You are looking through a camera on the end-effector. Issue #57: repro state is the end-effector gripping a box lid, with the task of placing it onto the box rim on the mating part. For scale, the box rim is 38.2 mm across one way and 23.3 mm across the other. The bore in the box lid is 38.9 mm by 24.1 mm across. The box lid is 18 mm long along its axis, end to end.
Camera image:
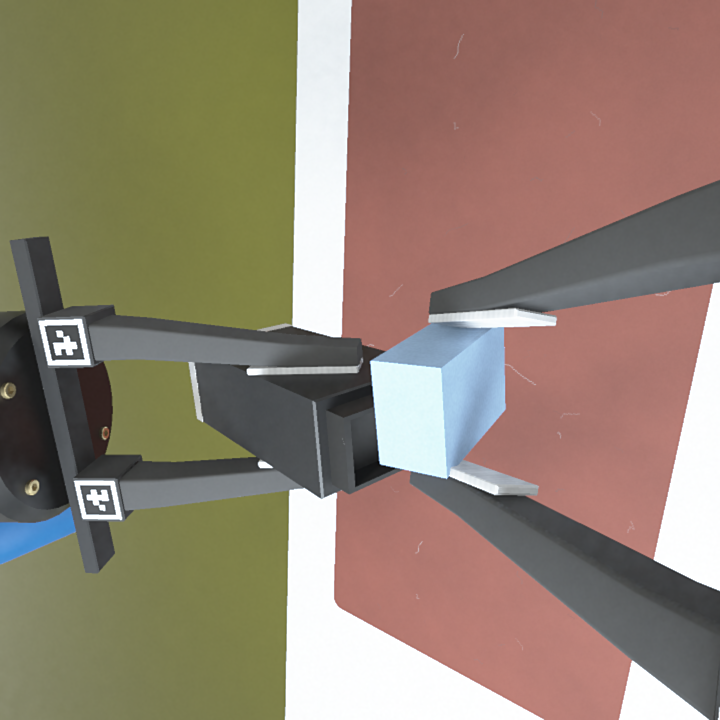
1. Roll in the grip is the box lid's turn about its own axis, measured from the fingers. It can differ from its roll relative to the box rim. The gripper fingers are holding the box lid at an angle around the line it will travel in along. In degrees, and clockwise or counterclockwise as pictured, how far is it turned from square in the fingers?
22 degrees, counterclockwise

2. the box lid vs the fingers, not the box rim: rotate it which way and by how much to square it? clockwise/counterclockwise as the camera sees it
clockwise, 22°
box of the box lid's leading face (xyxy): [369, 315, 447, 463]

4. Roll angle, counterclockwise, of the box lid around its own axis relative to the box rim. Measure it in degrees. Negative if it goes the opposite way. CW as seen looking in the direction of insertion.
+2

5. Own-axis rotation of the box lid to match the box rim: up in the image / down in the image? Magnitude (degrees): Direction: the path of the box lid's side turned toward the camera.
up, 2 degrees
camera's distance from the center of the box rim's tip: 17.1 cm
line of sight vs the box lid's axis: 64 degrees

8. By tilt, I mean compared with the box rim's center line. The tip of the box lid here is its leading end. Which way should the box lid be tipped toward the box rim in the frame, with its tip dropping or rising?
rising

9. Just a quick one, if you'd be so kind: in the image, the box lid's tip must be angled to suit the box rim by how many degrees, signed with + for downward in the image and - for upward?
-11°
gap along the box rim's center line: 0.88 cm
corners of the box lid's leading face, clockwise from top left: (369, 360), (442, 315), (447, 401), (379, 463)

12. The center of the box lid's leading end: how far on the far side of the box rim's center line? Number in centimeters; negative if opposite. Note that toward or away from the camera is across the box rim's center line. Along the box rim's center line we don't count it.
-1.06
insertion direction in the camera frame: [-0.62, -0.18, 0.77]
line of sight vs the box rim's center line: 47 degrees

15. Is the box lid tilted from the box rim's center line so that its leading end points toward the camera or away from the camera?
toward

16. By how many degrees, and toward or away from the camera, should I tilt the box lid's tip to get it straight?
16 degrees, away from the camera.
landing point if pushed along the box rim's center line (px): (392, 376)

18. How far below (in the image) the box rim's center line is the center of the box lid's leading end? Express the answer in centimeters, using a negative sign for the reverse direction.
-1.55

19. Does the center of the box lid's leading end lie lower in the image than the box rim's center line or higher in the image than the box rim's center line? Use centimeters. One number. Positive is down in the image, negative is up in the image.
-1.55
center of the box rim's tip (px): (397, 436)

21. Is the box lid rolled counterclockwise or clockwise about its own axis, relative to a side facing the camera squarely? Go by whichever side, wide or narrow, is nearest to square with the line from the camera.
counterclockwise
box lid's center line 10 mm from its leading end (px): (447, 388)
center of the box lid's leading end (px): (413, 383)
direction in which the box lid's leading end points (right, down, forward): [-0.84, -0.08, 0.53]
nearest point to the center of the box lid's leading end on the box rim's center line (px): (418, 445)
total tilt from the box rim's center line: 19 degrees
